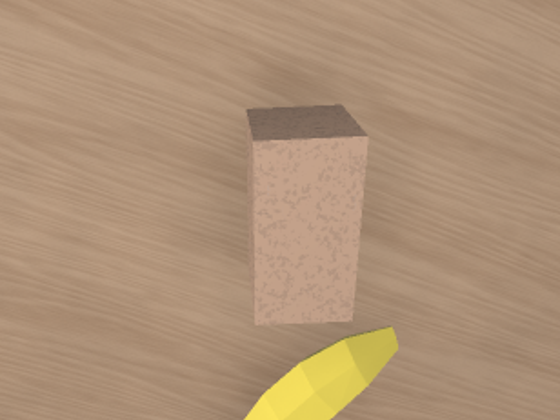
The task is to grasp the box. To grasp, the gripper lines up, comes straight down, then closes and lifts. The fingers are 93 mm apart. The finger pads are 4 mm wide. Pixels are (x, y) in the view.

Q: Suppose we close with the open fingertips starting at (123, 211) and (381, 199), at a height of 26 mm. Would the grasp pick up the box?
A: Yes
